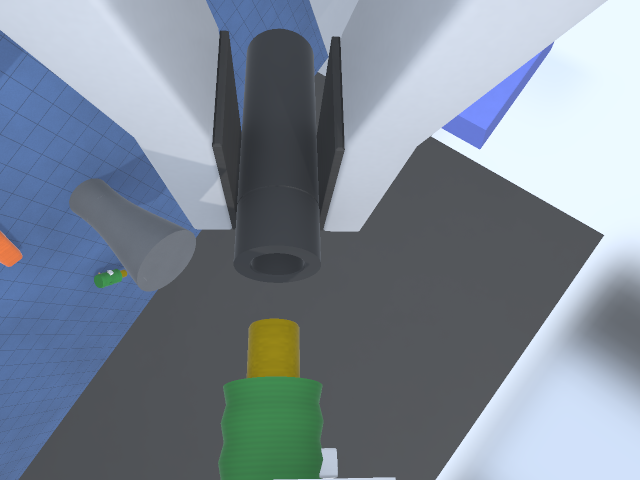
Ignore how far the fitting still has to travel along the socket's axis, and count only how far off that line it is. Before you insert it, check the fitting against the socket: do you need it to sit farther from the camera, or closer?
Closer
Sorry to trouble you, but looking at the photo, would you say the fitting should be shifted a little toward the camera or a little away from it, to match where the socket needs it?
toward
